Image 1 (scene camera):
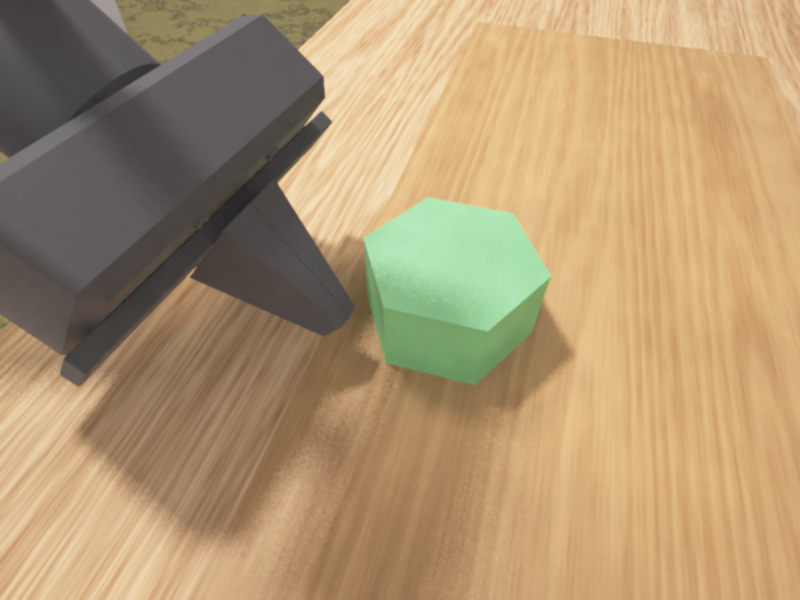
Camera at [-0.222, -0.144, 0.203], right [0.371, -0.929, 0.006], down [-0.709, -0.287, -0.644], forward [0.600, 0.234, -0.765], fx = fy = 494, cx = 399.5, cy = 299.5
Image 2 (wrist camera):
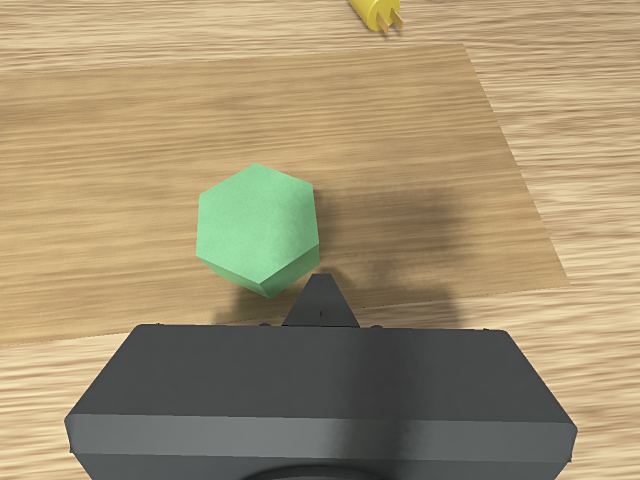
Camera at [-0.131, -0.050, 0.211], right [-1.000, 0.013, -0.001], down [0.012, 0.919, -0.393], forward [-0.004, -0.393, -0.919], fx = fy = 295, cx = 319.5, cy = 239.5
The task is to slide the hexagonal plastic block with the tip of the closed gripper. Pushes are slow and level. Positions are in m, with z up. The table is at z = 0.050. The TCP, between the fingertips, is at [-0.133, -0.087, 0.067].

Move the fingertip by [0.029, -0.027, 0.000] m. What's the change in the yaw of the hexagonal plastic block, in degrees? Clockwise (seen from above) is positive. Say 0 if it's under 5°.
0
